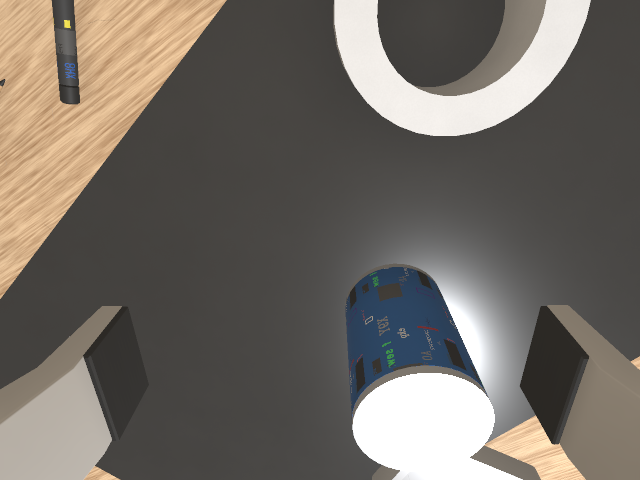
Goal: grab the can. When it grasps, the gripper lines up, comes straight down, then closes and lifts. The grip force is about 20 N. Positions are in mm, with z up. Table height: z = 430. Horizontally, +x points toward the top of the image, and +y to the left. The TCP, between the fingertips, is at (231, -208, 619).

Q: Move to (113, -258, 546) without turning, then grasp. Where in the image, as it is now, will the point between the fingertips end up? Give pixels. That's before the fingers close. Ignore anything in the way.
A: (425, 435)

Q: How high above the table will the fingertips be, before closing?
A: 116 mm

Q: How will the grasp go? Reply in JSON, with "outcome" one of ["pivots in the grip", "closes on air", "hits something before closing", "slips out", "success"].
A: {"outcome": "closes on air"}
